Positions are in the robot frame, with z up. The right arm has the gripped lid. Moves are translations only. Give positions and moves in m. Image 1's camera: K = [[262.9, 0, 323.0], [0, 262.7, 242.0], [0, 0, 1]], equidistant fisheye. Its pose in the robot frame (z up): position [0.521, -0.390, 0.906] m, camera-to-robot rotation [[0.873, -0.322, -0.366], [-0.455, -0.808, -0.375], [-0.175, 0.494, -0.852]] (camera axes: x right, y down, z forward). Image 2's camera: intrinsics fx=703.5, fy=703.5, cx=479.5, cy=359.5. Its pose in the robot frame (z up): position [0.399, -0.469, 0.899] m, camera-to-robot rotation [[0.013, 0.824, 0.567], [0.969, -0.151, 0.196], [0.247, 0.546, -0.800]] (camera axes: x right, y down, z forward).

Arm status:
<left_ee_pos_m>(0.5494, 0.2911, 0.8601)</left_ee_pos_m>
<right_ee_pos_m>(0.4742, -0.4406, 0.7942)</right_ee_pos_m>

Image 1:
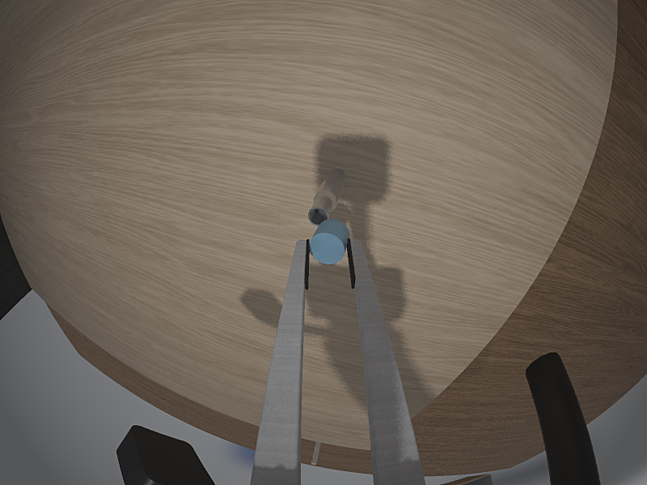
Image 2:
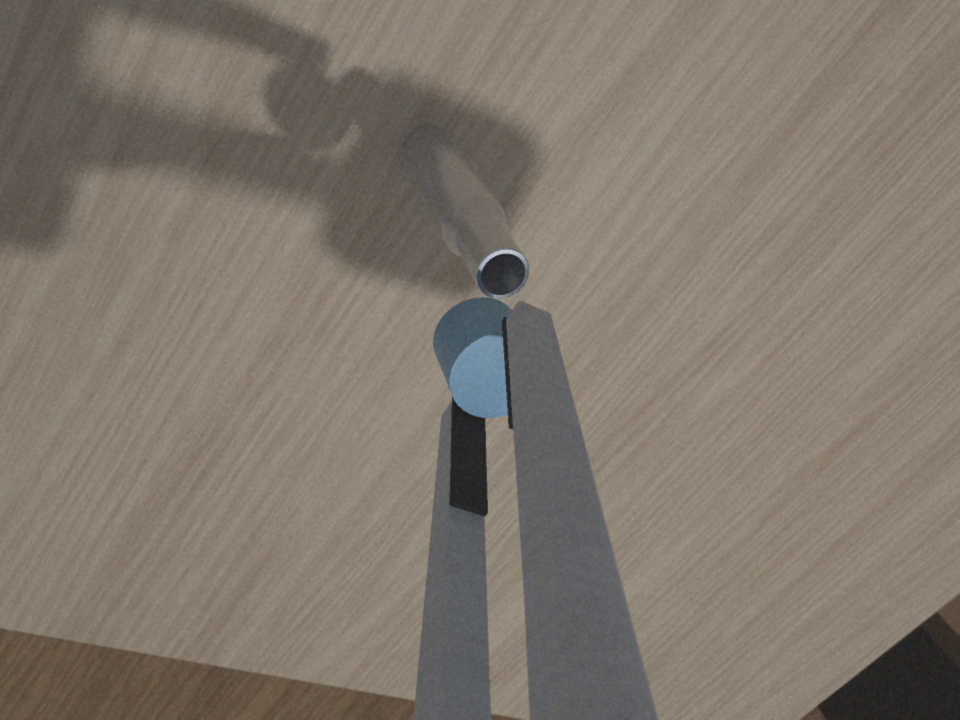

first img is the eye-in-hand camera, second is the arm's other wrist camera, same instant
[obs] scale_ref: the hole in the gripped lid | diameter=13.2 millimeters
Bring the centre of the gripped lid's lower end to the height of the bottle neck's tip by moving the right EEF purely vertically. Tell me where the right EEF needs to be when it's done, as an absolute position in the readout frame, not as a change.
(0.4742, -0.4406, 0.7832)
